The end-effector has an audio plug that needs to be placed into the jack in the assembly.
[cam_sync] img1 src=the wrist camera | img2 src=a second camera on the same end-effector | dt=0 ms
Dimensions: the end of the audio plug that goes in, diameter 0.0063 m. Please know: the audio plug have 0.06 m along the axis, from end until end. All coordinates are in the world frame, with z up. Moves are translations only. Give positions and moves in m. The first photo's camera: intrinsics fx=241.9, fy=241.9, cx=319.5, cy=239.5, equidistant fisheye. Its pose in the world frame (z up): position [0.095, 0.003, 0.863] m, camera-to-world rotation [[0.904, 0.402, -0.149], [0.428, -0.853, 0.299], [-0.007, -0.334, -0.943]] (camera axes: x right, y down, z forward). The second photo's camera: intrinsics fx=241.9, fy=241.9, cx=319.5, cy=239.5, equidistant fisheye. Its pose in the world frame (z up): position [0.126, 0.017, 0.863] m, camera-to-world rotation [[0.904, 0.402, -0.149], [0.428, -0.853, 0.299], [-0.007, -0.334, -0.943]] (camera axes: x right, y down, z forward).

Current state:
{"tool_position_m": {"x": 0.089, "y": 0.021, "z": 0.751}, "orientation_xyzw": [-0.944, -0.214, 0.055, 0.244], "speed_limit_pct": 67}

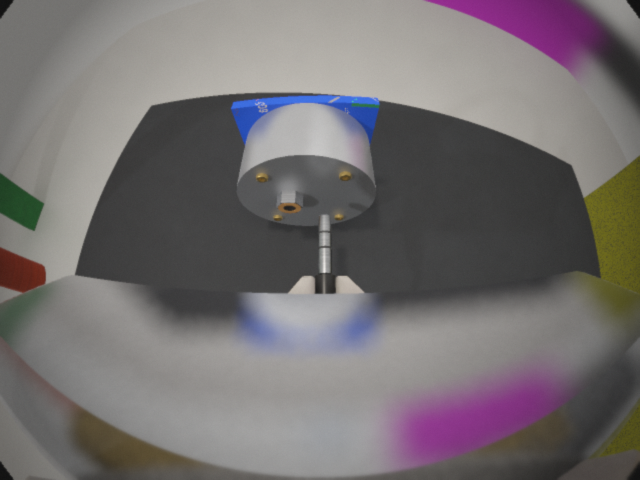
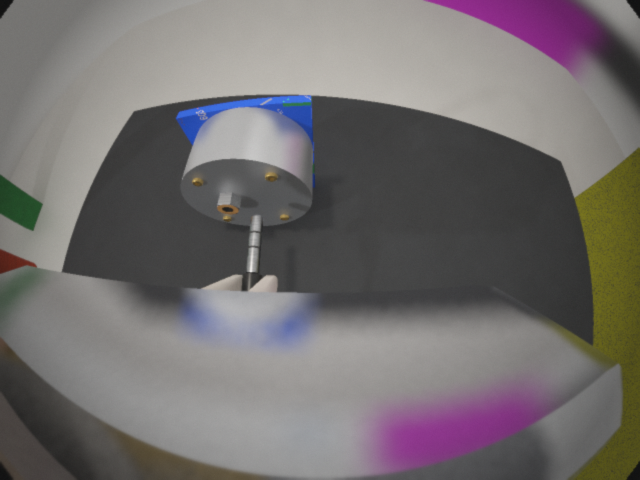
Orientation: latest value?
[-0.944, -0.214, 0.055, 0.244]

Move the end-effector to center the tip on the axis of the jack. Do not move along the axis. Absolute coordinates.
{"x": 0.073, "y": 0.013, "z": 0.749}
